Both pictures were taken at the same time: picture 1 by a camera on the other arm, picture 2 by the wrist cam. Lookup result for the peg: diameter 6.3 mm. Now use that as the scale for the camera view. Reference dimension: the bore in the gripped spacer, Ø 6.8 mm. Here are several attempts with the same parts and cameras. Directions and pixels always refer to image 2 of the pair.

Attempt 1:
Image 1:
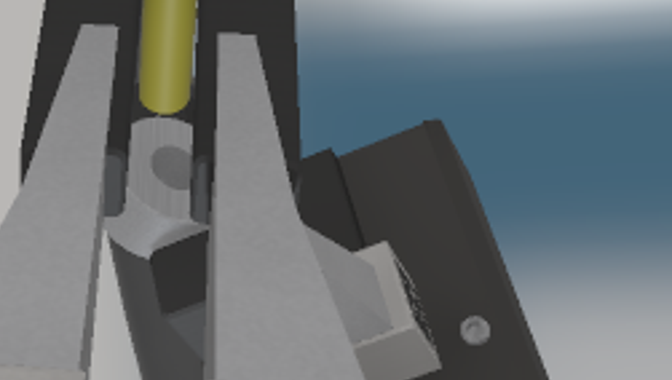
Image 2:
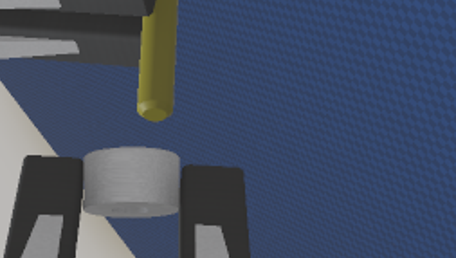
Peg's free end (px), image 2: [154, 115]

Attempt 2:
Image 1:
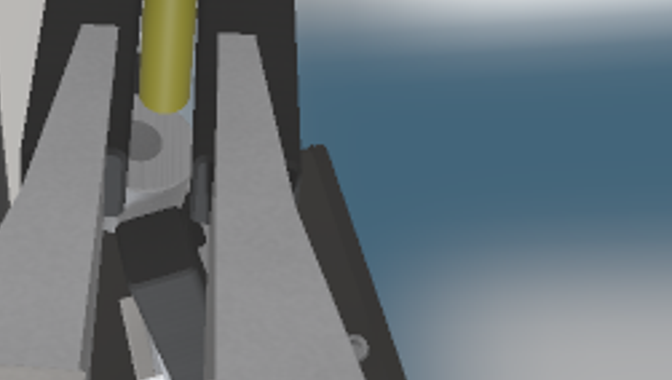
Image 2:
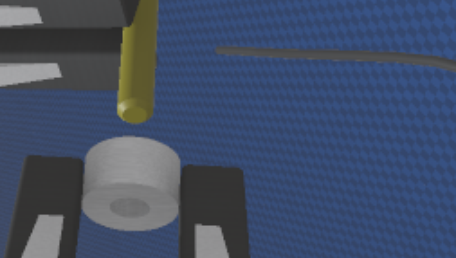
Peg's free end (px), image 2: [134, 115]

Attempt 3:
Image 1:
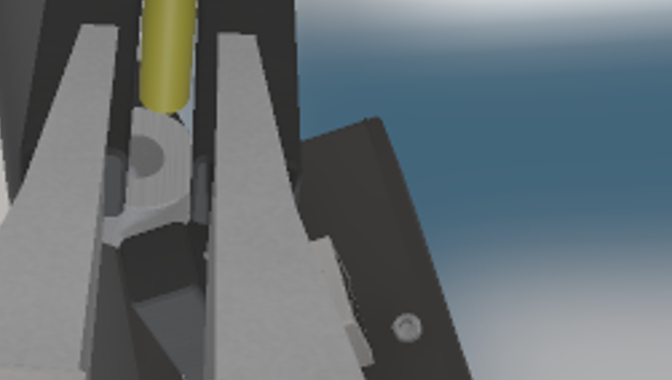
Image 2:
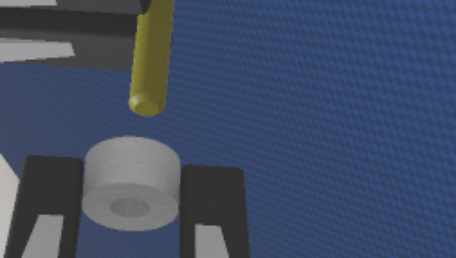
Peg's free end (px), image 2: [146, 109]

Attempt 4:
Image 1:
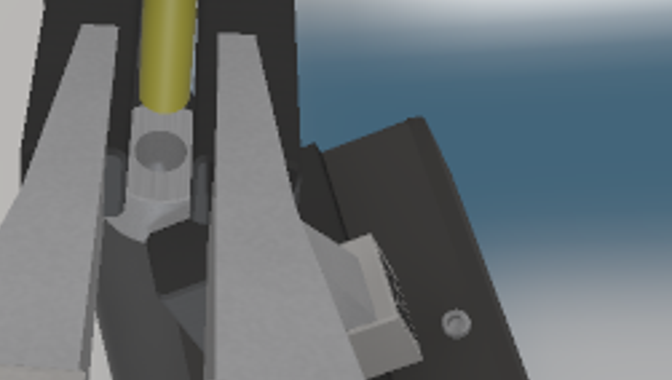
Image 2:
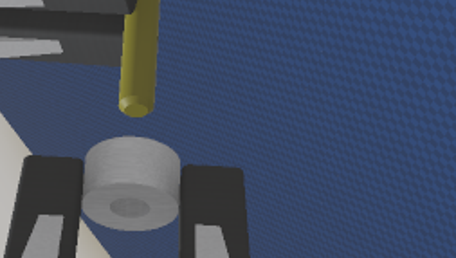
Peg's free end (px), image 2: [136, 110]

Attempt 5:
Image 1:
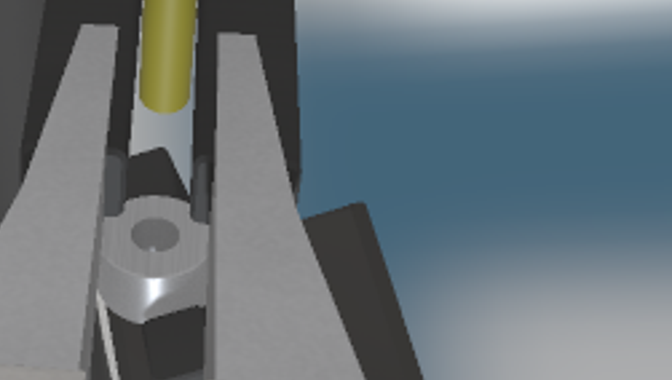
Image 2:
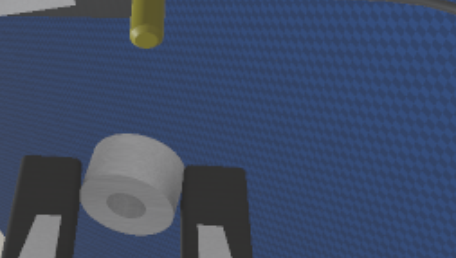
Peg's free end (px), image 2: [146, 40]
